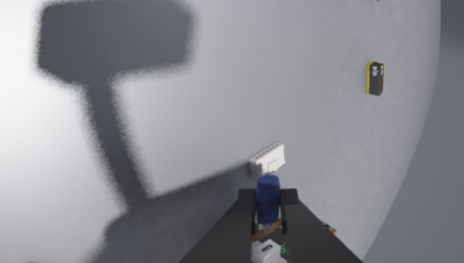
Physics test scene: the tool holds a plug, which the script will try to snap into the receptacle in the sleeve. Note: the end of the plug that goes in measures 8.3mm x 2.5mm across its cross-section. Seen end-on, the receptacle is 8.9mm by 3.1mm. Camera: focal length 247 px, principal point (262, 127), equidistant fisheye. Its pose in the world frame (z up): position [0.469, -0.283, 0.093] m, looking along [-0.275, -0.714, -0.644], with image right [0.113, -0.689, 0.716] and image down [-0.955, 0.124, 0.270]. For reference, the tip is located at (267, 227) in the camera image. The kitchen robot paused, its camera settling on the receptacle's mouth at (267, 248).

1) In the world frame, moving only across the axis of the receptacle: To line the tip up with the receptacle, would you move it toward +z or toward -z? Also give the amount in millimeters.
+z, 2.4 mm
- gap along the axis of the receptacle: 15.4 mm
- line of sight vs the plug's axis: 43.9 degrees
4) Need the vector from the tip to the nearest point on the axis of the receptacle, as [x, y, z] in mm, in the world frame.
[0.0, 0.1, 2.4]
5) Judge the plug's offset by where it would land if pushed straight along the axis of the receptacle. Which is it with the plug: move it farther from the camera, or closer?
Move it closer to the camera, 1.5 mm.
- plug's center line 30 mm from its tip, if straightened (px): (274, 184)
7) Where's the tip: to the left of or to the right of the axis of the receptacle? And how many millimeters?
left, 1.8 mm
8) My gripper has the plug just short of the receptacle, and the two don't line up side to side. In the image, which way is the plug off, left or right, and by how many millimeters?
Left, 1.8 mm
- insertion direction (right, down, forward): [-0.11, 0.95, 0.27]
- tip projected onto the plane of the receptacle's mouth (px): (264, 246)
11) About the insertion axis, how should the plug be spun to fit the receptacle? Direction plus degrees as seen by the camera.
CCW 29.9°
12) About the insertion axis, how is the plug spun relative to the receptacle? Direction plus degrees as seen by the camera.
CW 29.9°
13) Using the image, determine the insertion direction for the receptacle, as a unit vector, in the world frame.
[-1.00, 0.00, 0.00]
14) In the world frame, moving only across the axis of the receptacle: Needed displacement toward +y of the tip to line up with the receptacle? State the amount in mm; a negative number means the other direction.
0.1
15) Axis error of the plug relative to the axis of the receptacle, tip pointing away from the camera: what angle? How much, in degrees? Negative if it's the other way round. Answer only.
7.6
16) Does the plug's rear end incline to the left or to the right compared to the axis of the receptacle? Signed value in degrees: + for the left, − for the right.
5.6
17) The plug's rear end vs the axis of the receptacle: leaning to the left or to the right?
left
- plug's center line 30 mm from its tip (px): (268, 187)
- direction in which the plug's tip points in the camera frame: [0.00, 0.92, 0.39]
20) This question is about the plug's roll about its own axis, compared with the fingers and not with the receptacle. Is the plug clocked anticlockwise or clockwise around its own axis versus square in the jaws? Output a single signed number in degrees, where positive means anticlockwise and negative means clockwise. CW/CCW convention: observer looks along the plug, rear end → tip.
15.9
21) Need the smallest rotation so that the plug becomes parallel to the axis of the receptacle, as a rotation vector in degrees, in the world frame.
[0, 0, -9]
